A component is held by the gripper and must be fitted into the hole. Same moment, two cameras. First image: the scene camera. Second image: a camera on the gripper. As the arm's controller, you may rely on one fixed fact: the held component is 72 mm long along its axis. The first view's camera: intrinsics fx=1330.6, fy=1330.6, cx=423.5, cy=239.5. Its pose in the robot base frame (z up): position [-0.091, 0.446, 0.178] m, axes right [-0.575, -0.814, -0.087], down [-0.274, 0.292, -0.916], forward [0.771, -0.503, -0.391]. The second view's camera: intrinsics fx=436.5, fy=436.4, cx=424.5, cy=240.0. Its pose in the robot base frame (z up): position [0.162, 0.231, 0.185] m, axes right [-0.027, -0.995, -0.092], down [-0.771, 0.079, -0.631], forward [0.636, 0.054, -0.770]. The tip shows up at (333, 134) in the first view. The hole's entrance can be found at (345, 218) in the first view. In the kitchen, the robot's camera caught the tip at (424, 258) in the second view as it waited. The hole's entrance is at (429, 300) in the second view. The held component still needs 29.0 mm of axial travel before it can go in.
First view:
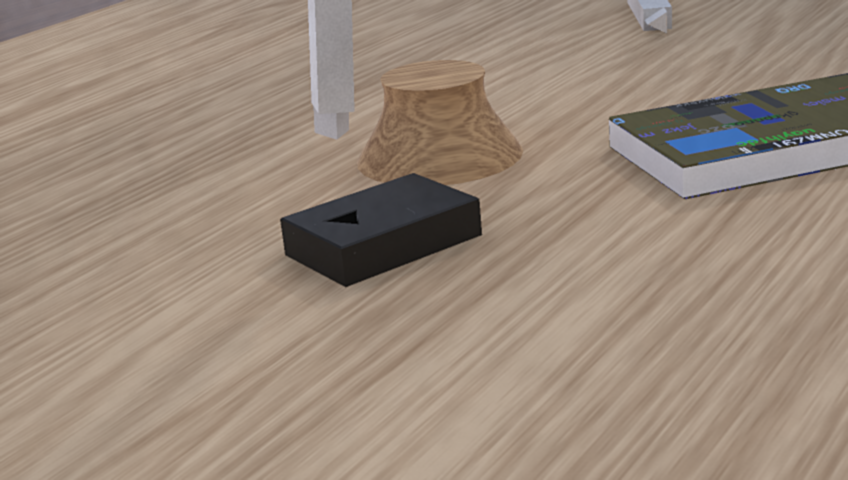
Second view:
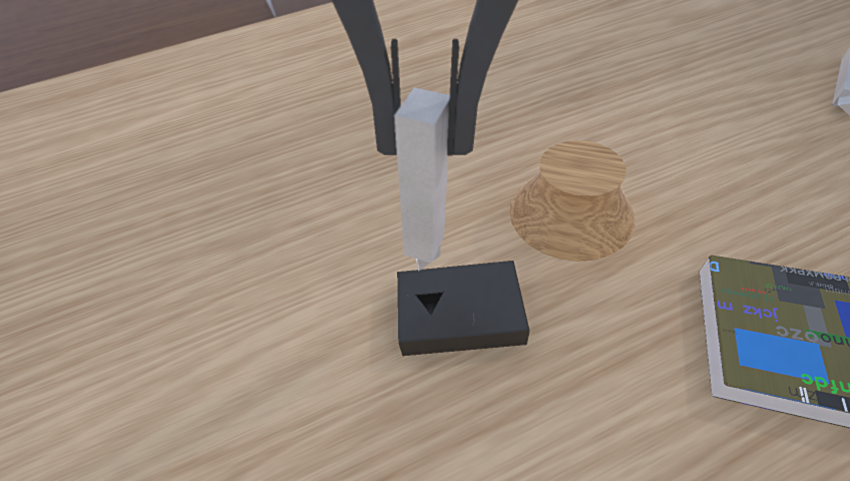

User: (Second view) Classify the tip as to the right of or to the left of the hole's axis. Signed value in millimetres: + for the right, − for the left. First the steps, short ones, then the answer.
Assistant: Tip at (424, 258), hole at (429, 300)
Gap along the axis ≈ 29.0 mm
Pushed straight in, it lands at (430, 296)
Its miss has a component of 0.7 px to the right
Scale that way ≈ 2.19 px/mm
Offset = 0.7 / 2.19 = 0.3 mm
Final answer: 0.3
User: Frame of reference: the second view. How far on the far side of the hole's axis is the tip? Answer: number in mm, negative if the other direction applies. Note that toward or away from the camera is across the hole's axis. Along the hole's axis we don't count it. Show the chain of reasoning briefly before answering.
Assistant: The second view: tip at (424, 258), hole at (429, 300)
The first view: tip at (333, 134), hole at (345, 218)
Let g be the gap along the axis, d the offset away from the second view's camera, and s the offset to the right in the second view
s ≈ 0.3 mm
In the second view it looks 16.8 mm out along the axis: 0.53 g + 0.85 d = 16.8
In the first view it looks 27.6 mm out along the axis: 0.93 g + 0.3 d + 0.21 s = 27.6
Solving: g = 29.1 mm, d = 1.6 mm
Final answer: 1.6
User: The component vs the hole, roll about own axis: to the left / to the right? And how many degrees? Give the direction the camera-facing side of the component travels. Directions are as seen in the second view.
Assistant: 23° left
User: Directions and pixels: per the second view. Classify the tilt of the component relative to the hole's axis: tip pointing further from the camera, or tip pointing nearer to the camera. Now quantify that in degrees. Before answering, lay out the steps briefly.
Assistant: If it were straight, the component would be seen about 37° from end-on
It's seen about 36° from end-on
Its upper end leans 37 - 36 = 1° nearer to the camera, so its tip points further from the camera
Final answer: 1° further
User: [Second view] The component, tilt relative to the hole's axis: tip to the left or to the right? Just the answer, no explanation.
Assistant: left
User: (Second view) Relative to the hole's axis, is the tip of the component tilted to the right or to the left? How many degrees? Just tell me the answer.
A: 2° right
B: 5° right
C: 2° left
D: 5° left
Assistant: D
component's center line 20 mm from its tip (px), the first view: (331, 74)
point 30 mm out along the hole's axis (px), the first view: (335, 132)
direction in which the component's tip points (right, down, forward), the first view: [0.01, 0.94, 0.35]
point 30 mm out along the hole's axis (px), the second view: (423, 261)
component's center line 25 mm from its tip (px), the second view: (424, 218)
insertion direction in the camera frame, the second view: [0.09, 0.63, 0.77]
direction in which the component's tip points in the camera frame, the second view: [0.00, 0.63, 0.78]
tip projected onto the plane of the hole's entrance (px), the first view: (343, 216)
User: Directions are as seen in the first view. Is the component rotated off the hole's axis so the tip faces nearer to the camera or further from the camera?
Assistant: nearer
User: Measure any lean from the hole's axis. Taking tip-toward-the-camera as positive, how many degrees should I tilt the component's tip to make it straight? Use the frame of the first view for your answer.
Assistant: -2 degrees
